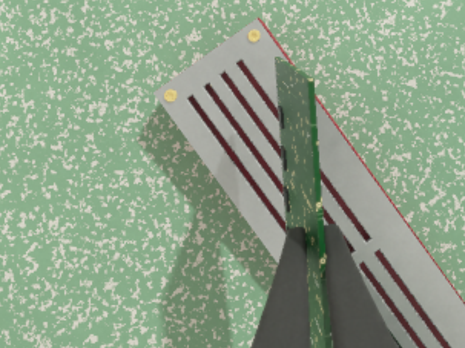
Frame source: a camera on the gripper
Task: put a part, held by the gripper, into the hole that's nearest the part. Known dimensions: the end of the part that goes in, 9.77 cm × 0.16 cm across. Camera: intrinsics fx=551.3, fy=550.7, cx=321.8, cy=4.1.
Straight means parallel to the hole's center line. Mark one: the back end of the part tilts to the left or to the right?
right
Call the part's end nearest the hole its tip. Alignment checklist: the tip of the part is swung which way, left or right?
left
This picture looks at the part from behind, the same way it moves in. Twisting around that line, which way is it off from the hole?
Clockwise.
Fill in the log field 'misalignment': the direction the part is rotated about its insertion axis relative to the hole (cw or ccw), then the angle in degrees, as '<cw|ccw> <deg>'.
cw 32
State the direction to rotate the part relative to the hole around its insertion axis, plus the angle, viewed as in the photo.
counterclockwise, 32°
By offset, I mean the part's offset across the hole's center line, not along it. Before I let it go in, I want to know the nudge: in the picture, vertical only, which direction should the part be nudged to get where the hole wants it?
Down
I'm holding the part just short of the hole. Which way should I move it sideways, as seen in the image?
Right.
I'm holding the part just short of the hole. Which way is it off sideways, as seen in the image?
Left.
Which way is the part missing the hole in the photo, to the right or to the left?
It's missing it to the left.
